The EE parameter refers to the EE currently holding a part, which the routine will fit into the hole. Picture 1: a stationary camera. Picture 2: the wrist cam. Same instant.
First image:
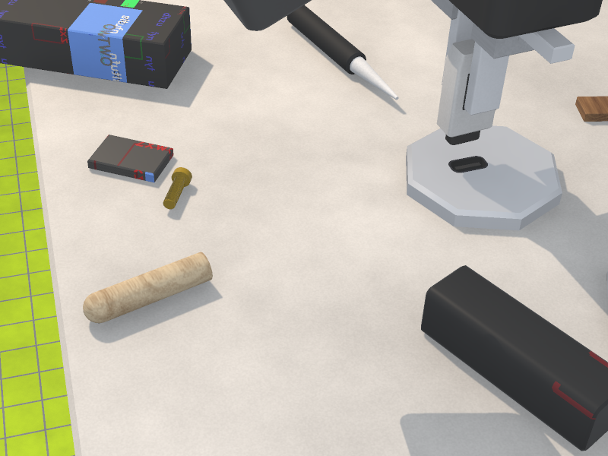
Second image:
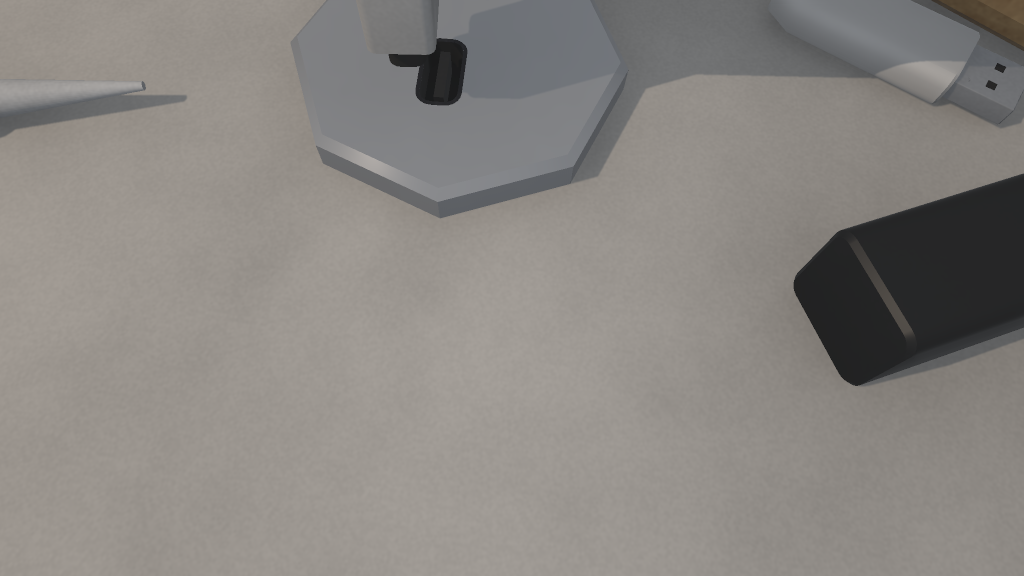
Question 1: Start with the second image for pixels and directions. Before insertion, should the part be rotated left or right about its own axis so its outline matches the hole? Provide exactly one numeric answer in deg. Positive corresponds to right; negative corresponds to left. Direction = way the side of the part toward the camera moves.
-4
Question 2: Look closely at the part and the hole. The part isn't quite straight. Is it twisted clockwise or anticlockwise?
anticlockwise
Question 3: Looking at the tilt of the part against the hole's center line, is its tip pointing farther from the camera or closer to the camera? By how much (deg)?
0 degrees
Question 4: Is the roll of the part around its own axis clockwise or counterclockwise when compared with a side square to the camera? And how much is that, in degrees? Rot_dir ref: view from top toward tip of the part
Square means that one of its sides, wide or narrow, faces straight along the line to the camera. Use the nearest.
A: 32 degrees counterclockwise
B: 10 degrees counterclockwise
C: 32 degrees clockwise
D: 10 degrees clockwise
D
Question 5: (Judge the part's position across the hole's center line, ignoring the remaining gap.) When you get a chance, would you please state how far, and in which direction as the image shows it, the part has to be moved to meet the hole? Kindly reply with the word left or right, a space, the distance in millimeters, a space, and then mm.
right 5 mm
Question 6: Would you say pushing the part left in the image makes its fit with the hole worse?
Yes
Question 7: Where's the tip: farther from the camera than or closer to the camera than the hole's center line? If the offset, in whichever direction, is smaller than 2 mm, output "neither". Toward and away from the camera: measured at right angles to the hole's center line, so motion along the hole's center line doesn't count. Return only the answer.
neither
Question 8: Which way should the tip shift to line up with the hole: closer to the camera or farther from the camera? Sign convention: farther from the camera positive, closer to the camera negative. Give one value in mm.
1
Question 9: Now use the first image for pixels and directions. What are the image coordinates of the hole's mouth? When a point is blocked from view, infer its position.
[468, 164]
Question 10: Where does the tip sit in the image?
[462, 138]
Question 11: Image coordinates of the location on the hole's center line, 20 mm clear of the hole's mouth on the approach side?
[475, 123]
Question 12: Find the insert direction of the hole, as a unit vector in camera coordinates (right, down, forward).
[-0.03, 0.76, 0.65]
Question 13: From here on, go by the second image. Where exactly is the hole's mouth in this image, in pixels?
[441, 71]
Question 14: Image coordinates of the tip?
[410, 37]
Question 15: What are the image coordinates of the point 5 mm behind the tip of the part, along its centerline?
[406, 14]
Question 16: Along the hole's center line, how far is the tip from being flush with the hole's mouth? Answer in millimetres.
10 mm
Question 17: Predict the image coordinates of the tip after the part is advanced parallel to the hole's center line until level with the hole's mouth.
[416, 77]
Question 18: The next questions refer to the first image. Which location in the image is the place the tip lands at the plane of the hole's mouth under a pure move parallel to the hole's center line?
[458, 158]
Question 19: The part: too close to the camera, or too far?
Too far
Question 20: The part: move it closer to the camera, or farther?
Closer
